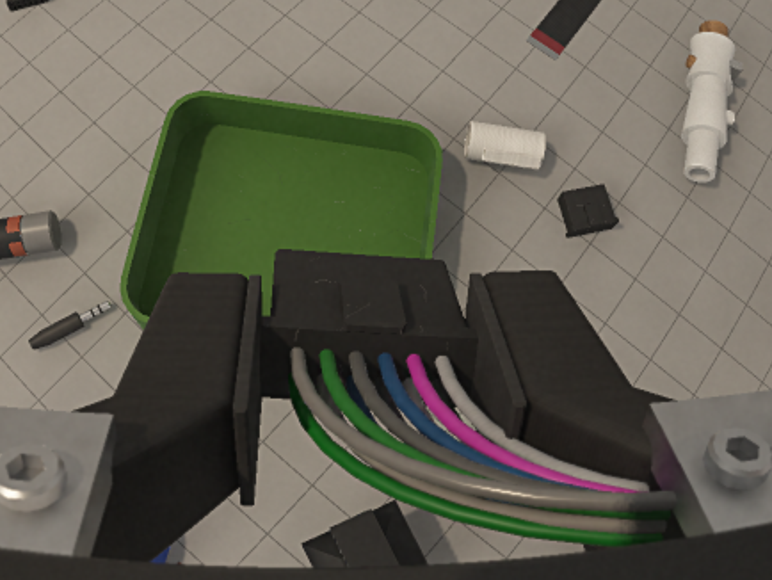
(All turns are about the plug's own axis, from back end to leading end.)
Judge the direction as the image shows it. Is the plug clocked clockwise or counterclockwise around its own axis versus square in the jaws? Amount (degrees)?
Clockwise, 5°
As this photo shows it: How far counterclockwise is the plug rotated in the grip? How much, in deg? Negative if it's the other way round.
-5
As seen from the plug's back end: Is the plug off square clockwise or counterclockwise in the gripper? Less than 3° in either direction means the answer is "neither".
Clockwise
